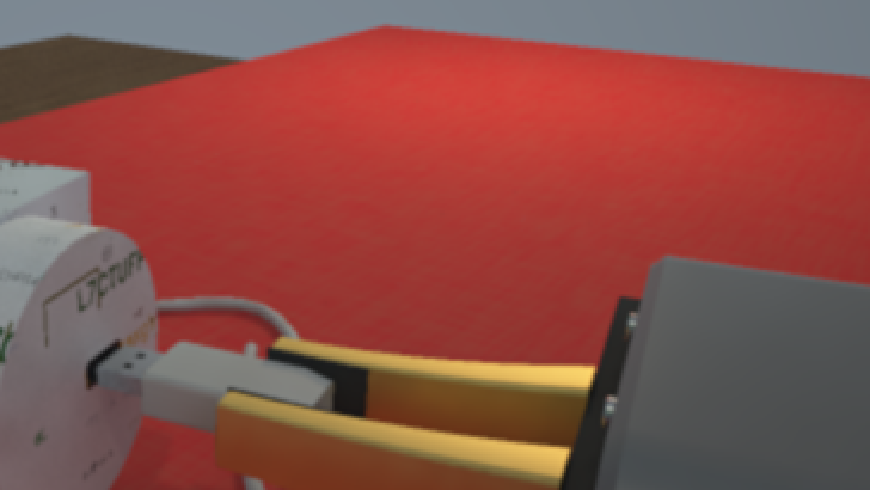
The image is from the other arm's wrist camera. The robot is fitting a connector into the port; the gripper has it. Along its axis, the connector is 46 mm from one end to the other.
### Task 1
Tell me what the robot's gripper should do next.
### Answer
It's lined up and straight, so guide it straight in.
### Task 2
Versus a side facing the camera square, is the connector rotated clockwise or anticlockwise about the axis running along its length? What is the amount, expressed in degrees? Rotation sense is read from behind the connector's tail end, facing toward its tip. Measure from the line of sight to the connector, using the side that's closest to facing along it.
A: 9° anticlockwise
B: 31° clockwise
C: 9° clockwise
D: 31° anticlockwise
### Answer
D
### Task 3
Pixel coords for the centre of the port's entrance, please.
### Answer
(103, 363)
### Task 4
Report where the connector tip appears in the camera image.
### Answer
(111, 364)
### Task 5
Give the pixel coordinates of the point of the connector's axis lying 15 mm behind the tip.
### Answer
(174, 380)
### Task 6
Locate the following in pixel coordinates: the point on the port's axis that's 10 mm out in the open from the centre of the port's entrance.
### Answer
(145, 373)
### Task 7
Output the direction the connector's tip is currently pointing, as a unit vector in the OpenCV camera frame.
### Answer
[-0.88, -0.15, 0.45]
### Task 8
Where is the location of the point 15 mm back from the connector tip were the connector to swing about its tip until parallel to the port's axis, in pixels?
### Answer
(174, 380)
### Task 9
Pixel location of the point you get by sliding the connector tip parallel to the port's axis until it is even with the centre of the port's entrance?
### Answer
(104, 363)
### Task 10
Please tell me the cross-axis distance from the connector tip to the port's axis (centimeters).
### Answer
0.01
